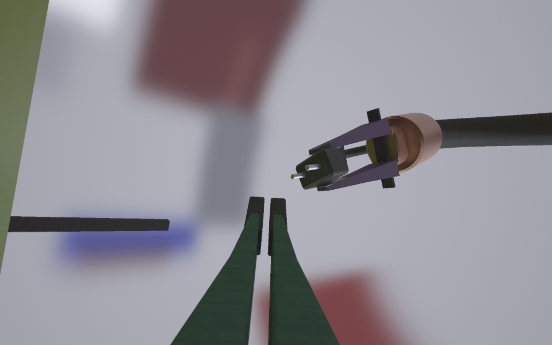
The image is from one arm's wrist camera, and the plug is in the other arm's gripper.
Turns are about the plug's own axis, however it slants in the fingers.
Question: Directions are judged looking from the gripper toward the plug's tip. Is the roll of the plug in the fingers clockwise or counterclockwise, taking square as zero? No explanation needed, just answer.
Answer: clockwise
